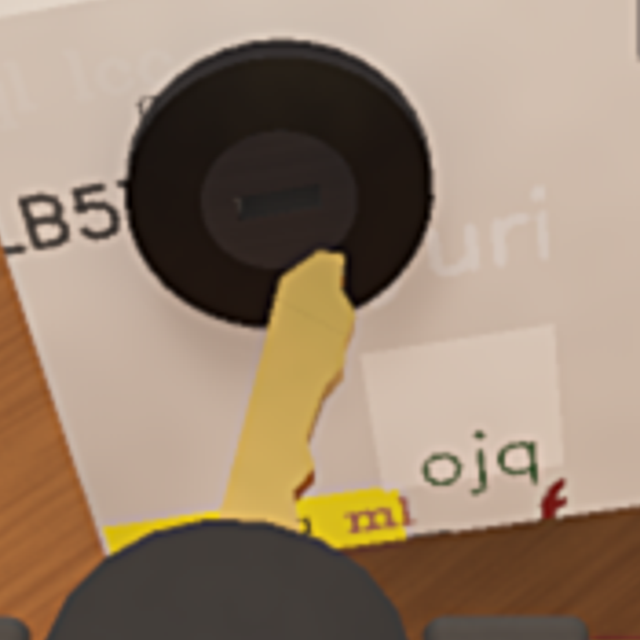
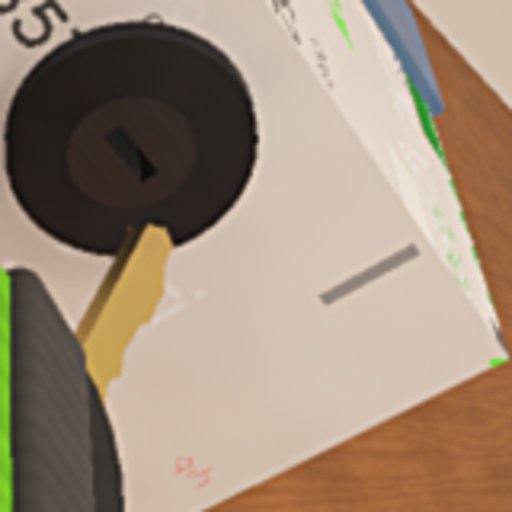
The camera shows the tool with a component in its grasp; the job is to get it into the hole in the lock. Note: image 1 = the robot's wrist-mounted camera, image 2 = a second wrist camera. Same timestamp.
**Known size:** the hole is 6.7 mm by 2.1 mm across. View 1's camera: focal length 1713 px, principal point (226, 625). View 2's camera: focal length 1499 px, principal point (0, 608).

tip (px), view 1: (331, 261)
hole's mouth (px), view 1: (279, 202)
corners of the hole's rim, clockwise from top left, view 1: (235, 197), (318, 183), (322, 206), (240, 220)
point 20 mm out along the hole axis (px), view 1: (285, 354)
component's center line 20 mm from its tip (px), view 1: (277, 480)
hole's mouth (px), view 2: (130, 154)
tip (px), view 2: (160, 240)
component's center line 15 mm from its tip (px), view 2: (114, 329)
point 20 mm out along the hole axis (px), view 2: (143, 285)
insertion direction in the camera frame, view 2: [0.00, -0.77, 0.64]
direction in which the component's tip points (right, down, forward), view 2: [0.34, -0.68, 0.65]
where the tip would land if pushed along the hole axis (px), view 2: (153, 179)
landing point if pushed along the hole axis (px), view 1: (326, 192)
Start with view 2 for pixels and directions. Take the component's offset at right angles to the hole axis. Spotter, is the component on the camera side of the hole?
No
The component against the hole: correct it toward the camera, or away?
toward the camera
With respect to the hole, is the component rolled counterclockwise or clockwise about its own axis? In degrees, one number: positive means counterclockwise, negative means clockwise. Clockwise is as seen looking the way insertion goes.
-11.0
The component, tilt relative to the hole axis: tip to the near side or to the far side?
far side
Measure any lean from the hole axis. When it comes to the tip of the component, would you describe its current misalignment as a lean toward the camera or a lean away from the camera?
Away
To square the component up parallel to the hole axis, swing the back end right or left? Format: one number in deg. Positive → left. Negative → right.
-18.8
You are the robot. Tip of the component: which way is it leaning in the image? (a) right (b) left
a
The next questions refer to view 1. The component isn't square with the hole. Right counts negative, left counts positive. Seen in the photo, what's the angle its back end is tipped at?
13.7°
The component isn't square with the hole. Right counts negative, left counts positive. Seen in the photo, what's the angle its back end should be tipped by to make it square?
-13.7°
